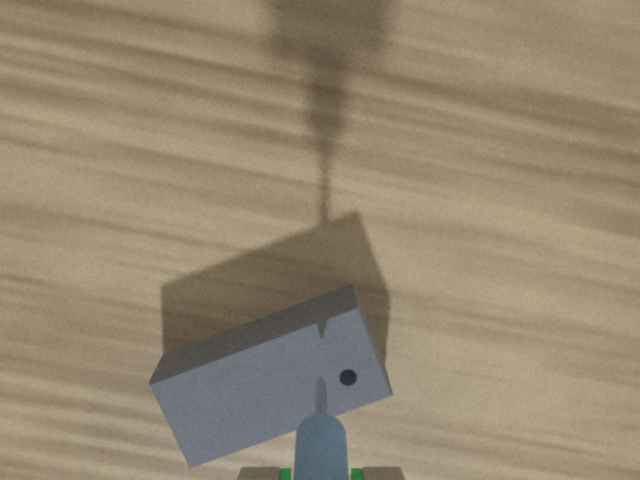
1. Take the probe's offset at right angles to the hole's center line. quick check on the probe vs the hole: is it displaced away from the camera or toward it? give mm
toward the camera, 4 mm
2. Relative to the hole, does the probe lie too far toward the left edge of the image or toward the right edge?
It lies too far toward the left edge.
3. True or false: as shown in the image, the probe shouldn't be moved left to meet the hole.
True
